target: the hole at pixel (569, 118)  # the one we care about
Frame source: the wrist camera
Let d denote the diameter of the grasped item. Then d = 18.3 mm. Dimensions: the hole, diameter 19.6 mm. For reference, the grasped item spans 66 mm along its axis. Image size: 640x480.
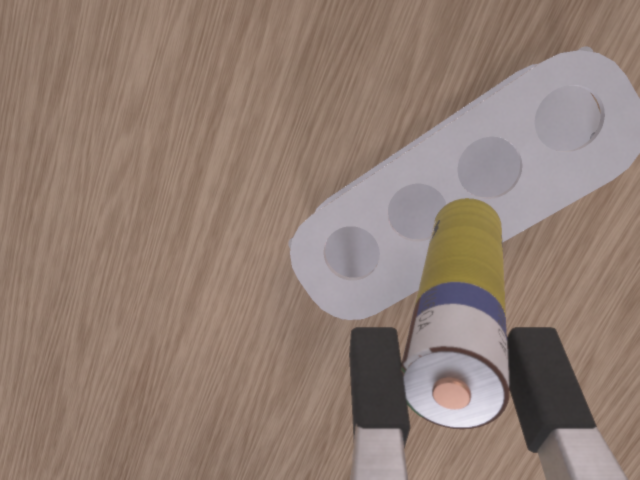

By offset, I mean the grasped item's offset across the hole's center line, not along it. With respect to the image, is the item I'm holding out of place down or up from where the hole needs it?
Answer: down

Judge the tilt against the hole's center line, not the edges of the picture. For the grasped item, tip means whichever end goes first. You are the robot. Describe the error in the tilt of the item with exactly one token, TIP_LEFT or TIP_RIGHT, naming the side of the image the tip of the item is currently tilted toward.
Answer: TIP_RIGHT

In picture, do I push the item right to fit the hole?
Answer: Yes

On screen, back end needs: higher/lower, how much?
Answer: Higher, 12.8°
